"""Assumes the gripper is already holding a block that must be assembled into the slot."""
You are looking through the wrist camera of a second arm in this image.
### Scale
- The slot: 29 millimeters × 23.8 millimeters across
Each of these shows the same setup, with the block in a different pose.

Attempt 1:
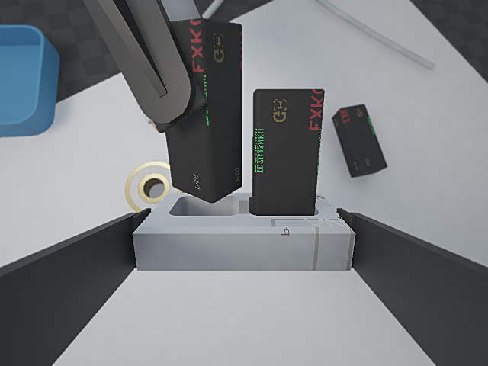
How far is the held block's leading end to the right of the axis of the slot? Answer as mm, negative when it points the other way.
1
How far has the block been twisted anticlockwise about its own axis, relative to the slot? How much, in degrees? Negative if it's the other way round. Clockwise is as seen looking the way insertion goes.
-37
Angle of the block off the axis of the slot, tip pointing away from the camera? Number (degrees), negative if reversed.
9
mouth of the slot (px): (206, 204)

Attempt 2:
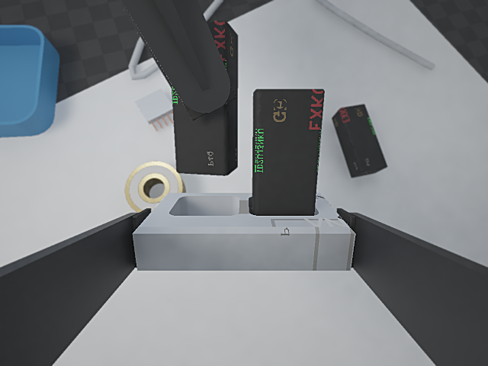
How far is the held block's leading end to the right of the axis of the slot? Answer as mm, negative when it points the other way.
1
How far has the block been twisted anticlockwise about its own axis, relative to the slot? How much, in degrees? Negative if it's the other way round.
-12
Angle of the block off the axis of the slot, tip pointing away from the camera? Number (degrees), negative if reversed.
-2
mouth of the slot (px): (206, 204)

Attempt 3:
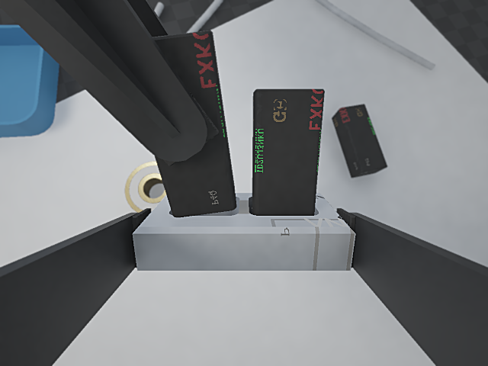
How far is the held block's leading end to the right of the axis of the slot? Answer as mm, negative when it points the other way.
0
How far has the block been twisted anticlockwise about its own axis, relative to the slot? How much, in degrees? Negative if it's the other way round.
4
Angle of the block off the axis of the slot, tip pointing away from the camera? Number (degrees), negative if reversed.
14
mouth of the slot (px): (206, 204)

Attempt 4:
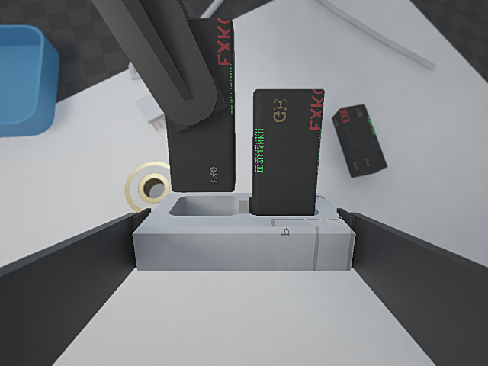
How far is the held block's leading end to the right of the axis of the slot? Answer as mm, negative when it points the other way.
0
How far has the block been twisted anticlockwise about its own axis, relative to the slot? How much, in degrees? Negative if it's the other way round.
0
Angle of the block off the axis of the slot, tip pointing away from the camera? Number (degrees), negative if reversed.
0
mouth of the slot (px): (206, 204)

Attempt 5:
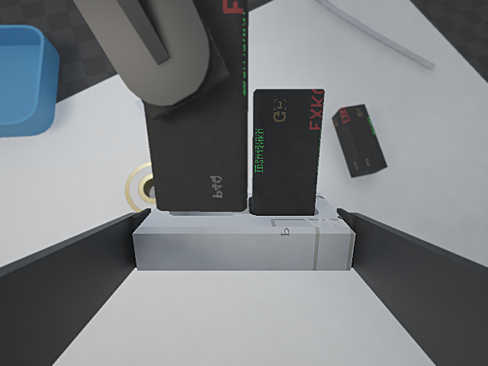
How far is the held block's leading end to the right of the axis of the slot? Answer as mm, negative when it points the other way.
0
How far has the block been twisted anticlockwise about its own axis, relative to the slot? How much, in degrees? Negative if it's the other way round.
-2
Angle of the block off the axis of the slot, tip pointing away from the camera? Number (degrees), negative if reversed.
3
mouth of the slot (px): (206, 204)

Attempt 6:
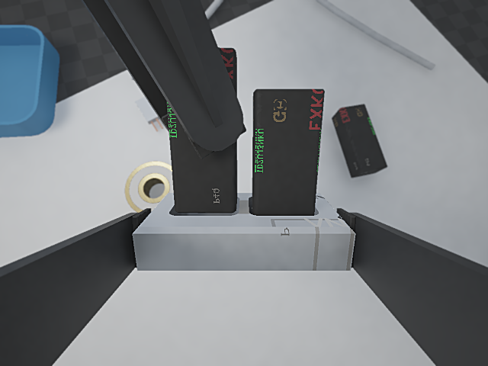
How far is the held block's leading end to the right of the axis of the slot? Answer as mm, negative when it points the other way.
1
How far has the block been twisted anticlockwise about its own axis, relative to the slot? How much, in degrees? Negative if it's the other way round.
0
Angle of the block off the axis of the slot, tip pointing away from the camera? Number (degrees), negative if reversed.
0
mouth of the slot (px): (206, 204)

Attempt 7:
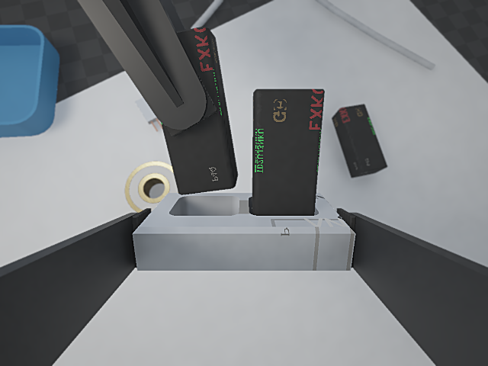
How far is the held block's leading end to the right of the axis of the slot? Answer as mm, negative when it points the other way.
2
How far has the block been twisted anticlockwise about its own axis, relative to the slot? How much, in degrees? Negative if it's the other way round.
-3
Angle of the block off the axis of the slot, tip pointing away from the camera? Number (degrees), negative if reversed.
1
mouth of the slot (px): (206, 204)

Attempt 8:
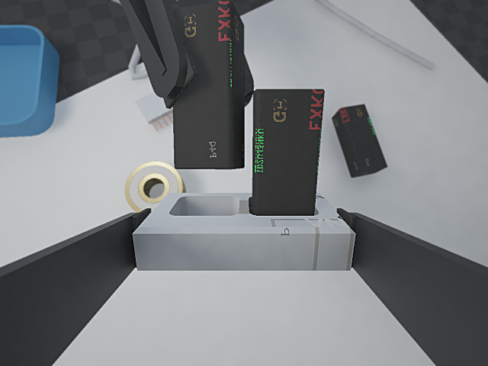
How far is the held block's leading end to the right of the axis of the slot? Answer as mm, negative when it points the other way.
3
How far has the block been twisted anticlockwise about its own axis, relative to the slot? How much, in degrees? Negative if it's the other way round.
-14
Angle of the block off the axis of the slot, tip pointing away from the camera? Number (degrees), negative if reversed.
-12
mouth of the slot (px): (206, 204)
